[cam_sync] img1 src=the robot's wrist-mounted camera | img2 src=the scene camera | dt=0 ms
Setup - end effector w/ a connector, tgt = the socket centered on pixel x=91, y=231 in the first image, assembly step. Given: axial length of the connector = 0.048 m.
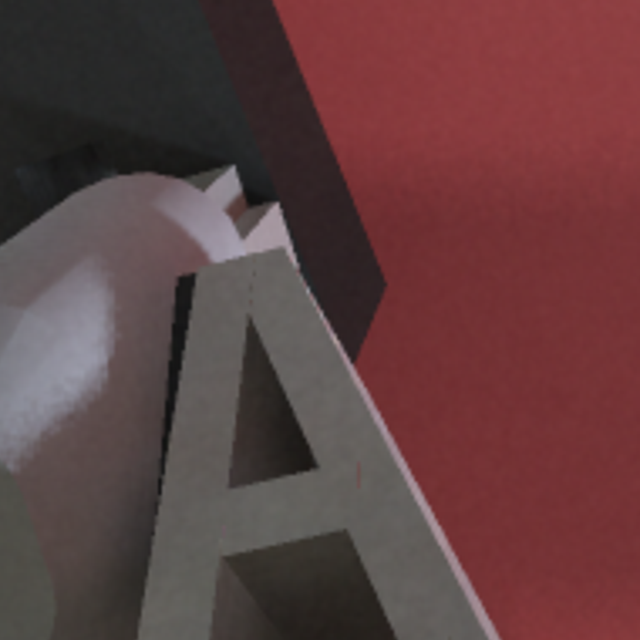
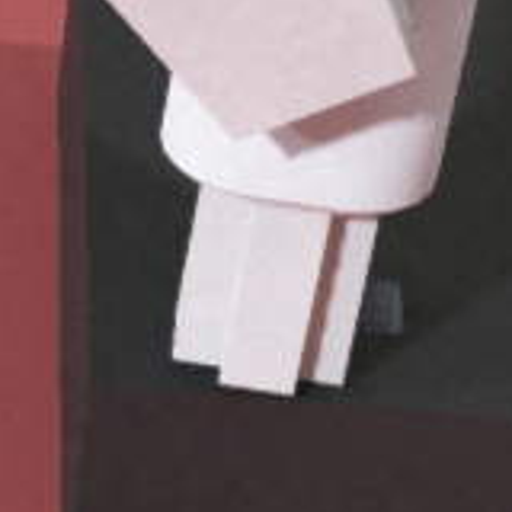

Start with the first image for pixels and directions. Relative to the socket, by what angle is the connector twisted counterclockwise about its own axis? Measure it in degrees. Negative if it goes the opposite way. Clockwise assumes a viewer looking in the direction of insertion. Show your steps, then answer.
Across its leading end, its midline runs from (191,175) to (241,330)
Matched to the socket, that would run from (186,177) to (245,328)
So it's rolled about 4° clockwise
Answer: -4
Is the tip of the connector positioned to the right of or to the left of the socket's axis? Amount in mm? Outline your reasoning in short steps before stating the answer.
Leading end at (216,253), socket at (91,231)
Gap along the axis ≈ 0.5 mm
Pushed straight in, it lands at (217,251)
Its miss has a component of 126.6 px right
Scale that way ≈ 13.58 px/mm
Offset = 126.6 / 13.58 = 9.3 mm
Answer: 9.3 mm right
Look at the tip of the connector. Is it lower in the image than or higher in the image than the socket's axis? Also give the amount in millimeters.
0.9 mm lower
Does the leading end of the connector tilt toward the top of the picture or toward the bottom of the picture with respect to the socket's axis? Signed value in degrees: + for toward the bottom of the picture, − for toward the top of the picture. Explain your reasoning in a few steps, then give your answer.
Leading end at (216,253)
30 mm back along its center line: (82,404)
If it were straight, that would be at (78,435)
The difference has a component of 30.8 px toward the top of the picture
At about 17.77 px/mm, that's 30.8 / 17.77 = 1.7 mm
Its rear end leans asin(1.7 / 30) = 3° that way, so its leading end points toward the bottom of the picture
Answer: 3
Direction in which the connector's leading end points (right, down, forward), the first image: [0.15, -0.14, 0.98]
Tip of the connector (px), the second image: (258,349)
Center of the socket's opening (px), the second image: (314,301)
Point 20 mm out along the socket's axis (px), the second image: (353,44)
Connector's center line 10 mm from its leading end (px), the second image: (284,224)
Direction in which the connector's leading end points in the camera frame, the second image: [-0.10, 0.80, 0.59]
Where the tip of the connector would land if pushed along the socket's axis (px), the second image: (257,356)
